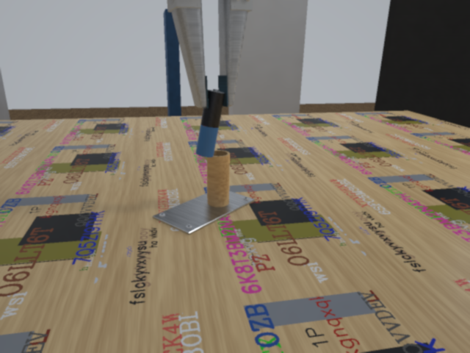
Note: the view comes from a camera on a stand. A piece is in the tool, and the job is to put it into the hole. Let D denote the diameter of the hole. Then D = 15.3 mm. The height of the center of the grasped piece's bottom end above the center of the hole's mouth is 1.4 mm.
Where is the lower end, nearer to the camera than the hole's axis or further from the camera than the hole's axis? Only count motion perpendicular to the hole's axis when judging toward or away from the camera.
Nearer
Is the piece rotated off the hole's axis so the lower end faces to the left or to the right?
Left
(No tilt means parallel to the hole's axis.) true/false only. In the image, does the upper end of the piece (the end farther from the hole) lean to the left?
false
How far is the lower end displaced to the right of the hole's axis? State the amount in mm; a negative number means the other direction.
-11.2
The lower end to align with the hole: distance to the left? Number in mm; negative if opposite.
-11.2
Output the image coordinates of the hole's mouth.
[218, 153]
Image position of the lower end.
[204, 155]
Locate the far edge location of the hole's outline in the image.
[218, 150]
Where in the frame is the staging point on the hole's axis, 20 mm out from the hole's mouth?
[218, 129]
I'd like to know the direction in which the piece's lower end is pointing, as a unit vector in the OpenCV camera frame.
[-0.19, 0.94, 0.27]
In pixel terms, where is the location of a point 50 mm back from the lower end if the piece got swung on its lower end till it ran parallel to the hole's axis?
[203, 90]
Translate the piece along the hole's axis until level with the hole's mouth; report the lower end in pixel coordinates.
[204, 156]
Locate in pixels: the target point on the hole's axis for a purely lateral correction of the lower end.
[218, 151]
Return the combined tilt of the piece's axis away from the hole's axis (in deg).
11.4°
